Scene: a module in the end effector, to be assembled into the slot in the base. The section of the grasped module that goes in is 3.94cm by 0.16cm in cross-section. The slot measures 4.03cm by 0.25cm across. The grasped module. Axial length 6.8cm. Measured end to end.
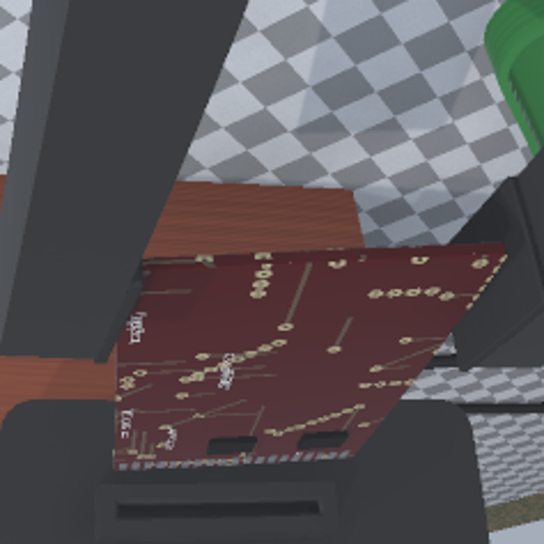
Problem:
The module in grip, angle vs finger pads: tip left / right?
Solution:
right

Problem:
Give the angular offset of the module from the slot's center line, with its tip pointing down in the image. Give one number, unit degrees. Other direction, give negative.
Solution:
0

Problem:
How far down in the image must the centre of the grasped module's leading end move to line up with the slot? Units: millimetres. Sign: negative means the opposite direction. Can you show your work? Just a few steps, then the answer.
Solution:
Tip at [235, 460], slot at [223, 508]
Gap along the axis ≈ 28.2 mm
Pushed straight in, it lands at [191, 504]
Its miss has a component of 5.7 px up in the image
Scale that way ≈ 5.13 px/mm
Offset = 5.7 / 5.13 = 1.1 mm
So: 1.1

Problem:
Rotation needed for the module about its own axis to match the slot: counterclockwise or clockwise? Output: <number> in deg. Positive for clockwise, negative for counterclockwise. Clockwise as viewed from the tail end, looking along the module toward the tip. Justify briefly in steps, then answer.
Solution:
Across its tip, its midline runs from [114, 465] to [351, 452]
Matched to the slot, that would run from [114, 466] to [350, 452]
So it's rolled about 0°
So: 0

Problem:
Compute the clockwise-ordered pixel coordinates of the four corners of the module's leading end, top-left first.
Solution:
[114, 461], [350, 448], [351, 457], [114, 470]

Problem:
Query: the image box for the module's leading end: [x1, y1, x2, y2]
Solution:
[114, 448, 351, 470]

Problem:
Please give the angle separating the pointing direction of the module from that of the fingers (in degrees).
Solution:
11

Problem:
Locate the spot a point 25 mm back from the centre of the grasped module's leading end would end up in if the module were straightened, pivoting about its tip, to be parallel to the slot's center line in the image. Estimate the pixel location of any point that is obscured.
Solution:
[287, 405]

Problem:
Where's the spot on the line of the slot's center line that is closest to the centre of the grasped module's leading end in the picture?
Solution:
[271, 464]
